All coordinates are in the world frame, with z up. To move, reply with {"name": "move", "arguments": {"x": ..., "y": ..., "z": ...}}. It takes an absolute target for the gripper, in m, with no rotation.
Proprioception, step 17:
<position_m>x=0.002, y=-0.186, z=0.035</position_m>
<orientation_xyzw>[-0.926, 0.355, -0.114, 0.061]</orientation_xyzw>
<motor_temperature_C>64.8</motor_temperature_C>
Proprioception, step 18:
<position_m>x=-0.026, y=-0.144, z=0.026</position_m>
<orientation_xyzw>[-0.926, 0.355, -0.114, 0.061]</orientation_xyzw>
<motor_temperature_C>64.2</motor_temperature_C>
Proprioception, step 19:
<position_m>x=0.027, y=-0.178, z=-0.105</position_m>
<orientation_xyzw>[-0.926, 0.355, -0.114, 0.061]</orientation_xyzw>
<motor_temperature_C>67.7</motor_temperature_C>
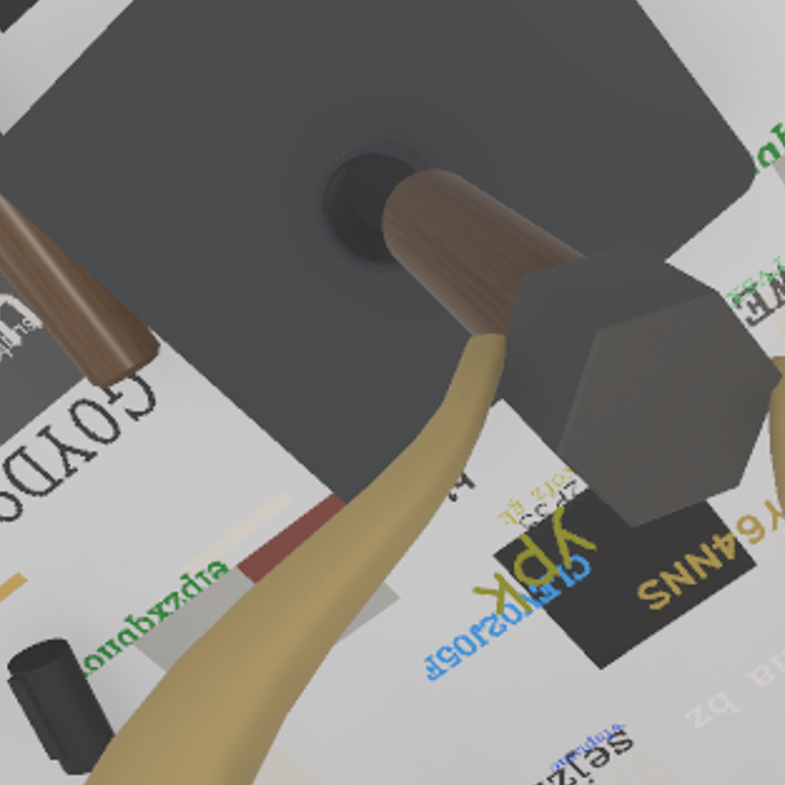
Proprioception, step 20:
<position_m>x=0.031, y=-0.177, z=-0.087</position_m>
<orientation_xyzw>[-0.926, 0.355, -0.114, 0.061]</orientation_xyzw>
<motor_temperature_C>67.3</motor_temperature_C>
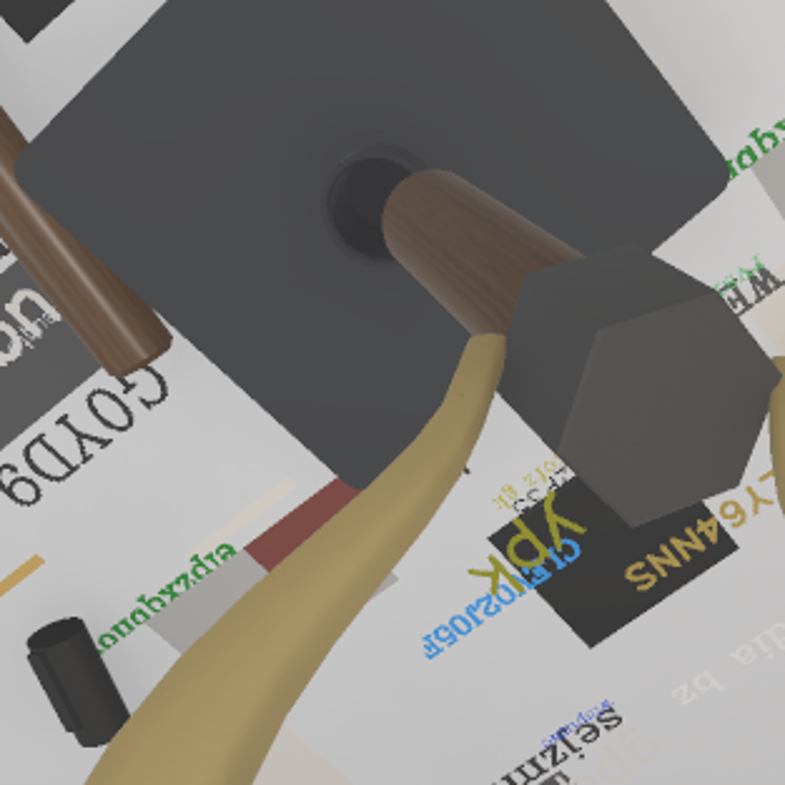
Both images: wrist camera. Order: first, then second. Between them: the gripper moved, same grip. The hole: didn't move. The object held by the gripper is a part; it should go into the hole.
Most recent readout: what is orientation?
[-0.926, 0.355, -0.114, 0.061]

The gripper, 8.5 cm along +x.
{"name": "move", "arguments": {"x": 0.116, "y": -0.177, "z": -0.087}}
